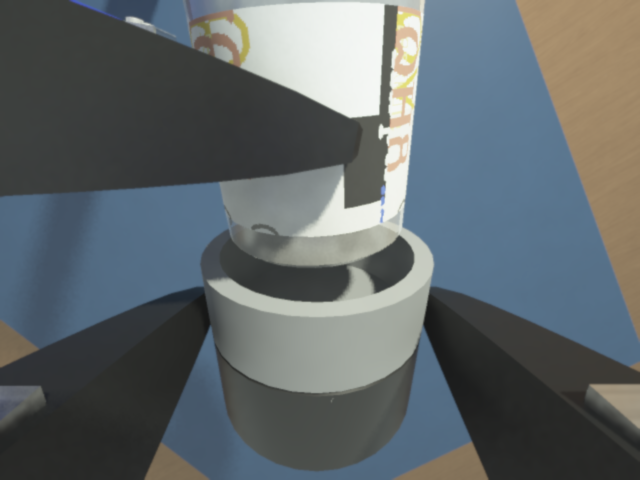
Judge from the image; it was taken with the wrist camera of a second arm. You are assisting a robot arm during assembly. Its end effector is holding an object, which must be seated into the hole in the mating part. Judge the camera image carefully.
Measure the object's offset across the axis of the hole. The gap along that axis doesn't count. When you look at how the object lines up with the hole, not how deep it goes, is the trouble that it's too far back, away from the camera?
Yes
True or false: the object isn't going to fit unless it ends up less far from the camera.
True
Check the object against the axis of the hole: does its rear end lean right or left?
Left
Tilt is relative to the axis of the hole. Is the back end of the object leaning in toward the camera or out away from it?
toward
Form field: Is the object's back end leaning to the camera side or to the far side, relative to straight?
The back end leans 4.1° to the camera side.
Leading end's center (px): (316, 224)
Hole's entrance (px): (317, 246)
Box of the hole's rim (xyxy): [220, 214, 414, 301]
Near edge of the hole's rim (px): (317, 302)
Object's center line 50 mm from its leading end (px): (306, 39)
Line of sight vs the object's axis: 64.2 degrees
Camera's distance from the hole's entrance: 9.6 cm
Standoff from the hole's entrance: 5.3 mm
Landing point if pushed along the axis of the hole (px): (316, 240)
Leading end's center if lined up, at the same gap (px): (317, 230)
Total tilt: 4.8 degrees
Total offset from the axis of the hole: 4.6 mm
